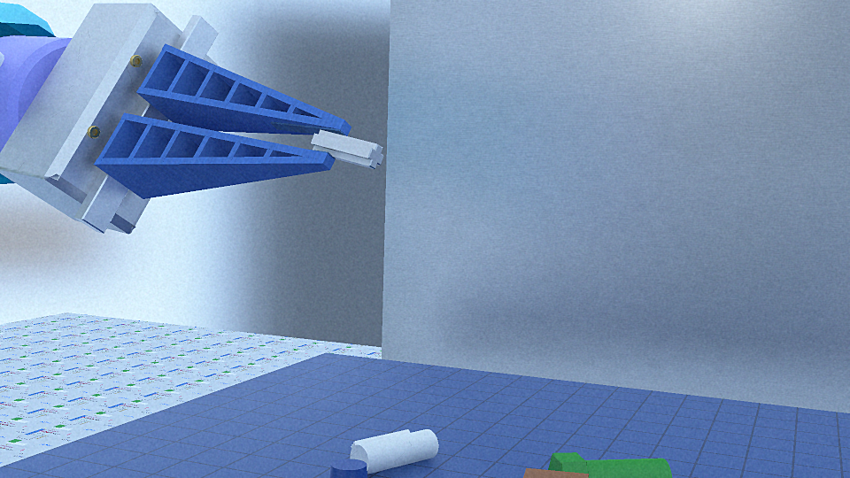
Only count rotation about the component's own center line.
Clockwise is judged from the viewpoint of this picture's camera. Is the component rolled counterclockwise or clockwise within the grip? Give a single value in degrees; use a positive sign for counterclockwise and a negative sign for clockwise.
13
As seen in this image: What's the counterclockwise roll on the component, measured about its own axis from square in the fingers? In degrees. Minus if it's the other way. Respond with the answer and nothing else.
13
